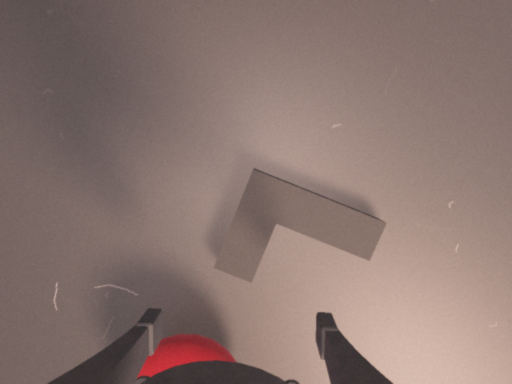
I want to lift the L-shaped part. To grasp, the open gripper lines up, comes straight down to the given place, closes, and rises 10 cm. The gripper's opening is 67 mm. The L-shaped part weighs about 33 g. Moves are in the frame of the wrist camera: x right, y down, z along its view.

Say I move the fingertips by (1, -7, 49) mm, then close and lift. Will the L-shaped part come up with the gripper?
No

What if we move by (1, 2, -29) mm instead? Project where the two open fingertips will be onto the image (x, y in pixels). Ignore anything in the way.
(144, 357) and (331, 362)
